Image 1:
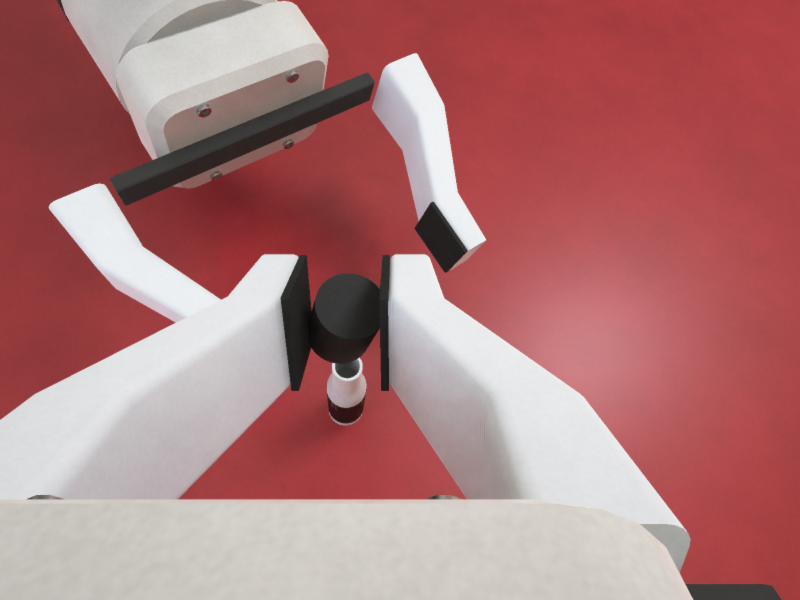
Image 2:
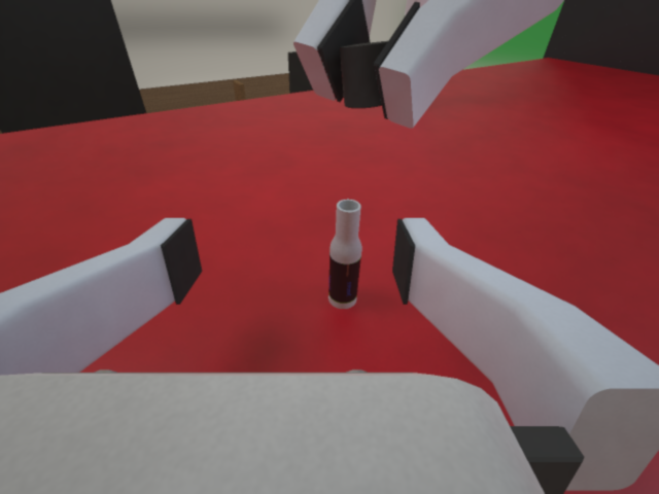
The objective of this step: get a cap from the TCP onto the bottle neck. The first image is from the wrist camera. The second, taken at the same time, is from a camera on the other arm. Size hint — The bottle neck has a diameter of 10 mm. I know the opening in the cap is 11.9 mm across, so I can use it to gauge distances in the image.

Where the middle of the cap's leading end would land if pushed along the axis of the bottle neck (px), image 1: [339, 379]
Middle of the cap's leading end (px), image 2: [368, 103]
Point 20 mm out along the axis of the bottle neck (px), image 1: [348, 344]
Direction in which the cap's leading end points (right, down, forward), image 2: [0.11, 0.83, 0.54]
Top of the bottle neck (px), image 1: [347, 366]
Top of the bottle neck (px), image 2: [348, 205]
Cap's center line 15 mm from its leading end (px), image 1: [349, 309]
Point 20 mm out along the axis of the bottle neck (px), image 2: [351, 159]
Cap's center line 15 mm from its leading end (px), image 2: [366, 53]
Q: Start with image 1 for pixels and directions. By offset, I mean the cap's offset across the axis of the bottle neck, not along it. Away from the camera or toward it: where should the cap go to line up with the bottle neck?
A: Away from it
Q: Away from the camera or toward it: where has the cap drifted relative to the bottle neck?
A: Toward it
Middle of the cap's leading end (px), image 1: [339, 333]
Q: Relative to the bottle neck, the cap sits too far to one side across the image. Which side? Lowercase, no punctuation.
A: left
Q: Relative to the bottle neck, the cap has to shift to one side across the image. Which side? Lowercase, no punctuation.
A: right
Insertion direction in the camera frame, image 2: [-0.02, 0.78, 0.62]
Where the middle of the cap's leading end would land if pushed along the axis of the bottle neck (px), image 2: [359, 202]
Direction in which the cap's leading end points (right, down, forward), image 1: [-0.26, 0.42, 0.87]
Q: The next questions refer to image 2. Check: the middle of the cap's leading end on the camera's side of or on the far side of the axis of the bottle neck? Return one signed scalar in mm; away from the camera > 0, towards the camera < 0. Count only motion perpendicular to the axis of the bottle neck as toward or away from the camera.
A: +2.6
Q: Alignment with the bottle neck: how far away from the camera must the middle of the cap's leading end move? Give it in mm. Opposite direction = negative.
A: -2.6
